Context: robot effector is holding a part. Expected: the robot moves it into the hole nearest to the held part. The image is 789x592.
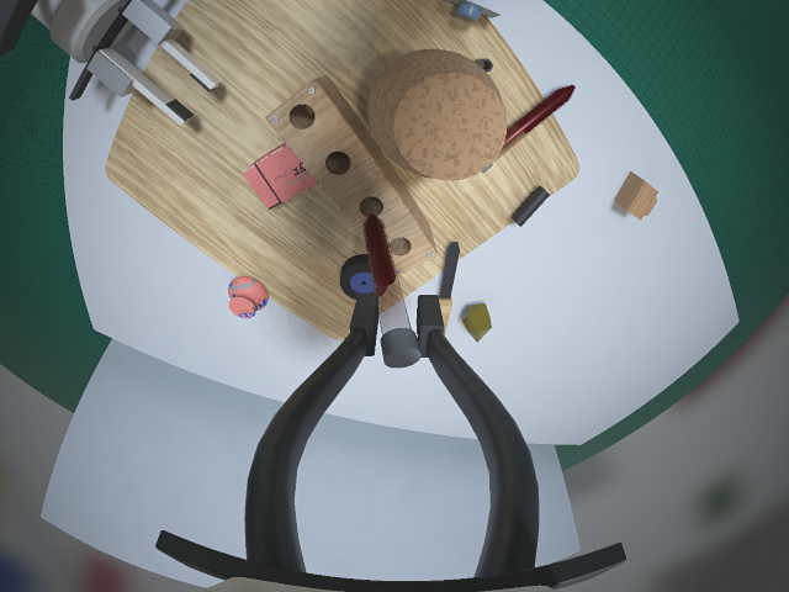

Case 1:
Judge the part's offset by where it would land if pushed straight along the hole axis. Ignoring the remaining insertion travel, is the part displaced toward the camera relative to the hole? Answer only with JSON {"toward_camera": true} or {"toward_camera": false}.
{"toward_camera": false}

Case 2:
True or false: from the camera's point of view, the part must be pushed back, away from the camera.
False

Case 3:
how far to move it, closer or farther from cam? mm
closer, 4.3 mm

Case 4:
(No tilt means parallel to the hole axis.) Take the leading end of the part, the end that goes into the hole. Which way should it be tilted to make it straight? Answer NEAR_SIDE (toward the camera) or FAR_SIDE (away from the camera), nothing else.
FAR_SIDE

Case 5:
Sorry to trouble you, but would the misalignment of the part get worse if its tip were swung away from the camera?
No

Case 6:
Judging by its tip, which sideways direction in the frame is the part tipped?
Left
